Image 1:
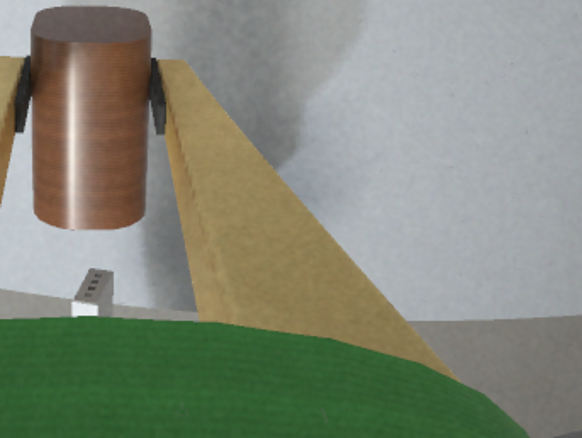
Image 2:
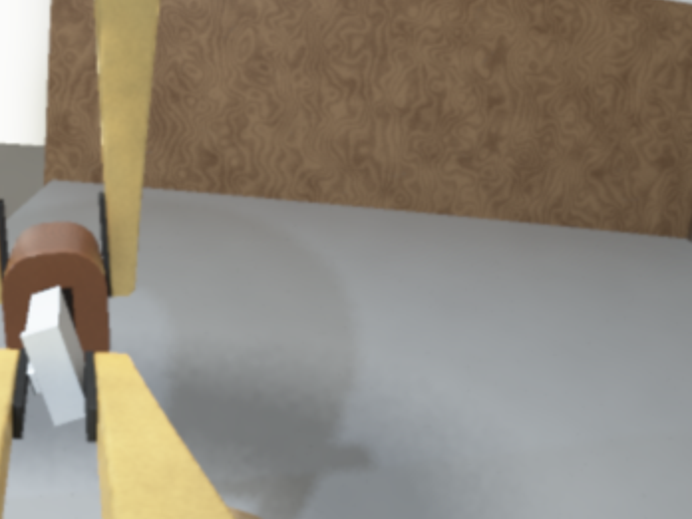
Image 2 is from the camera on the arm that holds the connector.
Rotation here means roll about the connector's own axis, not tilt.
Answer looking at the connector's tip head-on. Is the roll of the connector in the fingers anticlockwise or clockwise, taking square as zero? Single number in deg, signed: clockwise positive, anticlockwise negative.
+21

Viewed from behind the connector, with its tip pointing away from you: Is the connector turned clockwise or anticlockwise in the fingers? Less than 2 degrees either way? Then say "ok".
Anticlockwise

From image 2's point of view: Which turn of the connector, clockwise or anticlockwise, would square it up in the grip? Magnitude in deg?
21 degrees clockwise
